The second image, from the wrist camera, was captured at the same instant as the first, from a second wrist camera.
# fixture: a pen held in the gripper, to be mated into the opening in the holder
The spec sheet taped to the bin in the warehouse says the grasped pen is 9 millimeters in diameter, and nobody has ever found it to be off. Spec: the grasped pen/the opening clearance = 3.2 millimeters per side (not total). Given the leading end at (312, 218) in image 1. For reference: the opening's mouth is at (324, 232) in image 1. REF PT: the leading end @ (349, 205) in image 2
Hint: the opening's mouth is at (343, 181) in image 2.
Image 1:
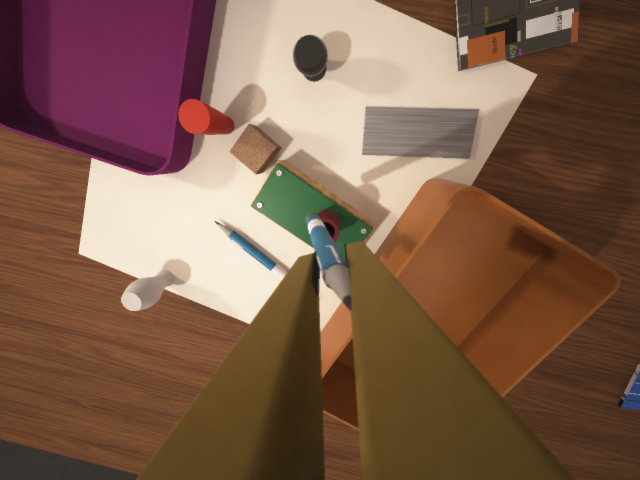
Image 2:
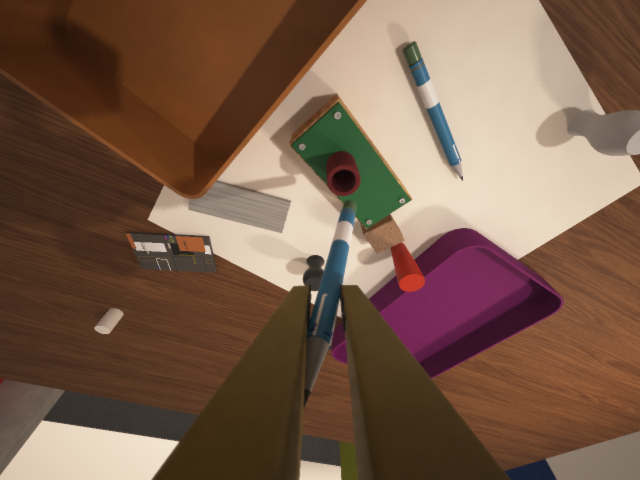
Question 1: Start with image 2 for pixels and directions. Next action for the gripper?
Swing the pen's back end 12 degrees right and 3 degrees to the far side, pivoting on its leading end. Move the pen 1.39 cm to the near side. Then guide it straight in.
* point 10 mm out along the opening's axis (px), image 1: (323, 236)
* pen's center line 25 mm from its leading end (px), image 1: (315, 226)
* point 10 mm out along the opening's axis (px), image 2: (344, 188)
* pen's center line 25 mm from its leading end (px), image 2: (344, 227)
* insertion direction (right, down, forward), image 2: [0.00, -0.56, 0.83]
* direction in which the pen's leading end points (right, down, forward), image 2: [0.21, -0.54, 0.81]
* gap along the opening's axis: 0.70 cm
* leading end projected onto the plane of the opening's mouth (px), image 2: (348, 200)
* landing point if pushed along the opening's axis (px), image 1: (313, 215)
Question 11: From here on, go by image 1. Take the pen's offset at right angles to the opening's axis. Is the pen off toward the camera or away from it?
toward
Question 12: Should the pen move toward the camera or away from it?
away
